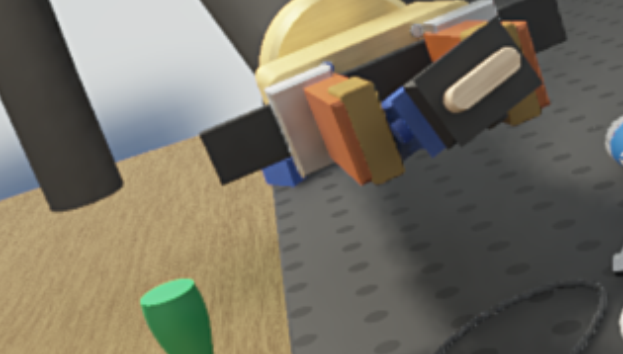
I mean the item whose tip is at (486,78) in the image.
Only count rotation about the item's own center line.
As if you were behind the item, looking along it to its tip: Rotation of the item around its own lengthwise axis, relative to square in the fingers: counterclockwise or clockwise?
clockwise
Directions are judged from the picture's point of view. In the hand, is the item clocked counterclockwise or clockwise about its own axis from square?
counterclockwise
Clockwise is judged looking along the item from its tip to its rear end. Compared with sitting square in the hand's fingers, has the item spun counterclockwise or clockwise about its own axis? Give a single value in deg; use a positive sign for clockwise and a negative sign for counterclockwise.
-15
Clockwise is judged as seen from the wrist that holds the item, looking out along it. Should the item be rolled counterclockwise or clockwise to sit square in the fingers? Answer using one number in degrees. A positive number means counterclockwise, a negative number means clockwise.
+15
